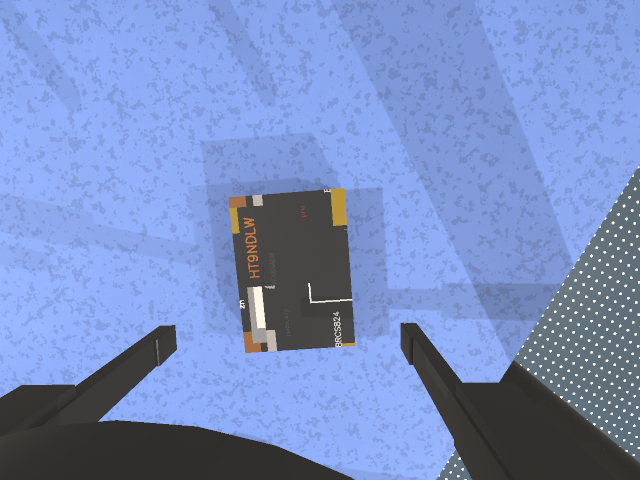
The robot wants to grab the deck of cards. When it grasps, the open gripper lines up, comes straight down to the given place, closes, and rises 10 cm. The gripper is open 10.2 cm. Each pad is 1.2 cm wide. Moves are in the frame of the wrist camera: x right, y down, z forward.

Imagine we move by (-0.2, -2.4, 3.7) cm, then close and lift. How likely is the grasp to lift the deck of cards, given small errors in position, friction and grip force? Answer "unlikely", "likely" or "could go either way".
unlikely

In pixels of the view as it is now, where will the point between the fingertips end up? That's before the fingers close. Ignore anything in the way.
(291, 274)
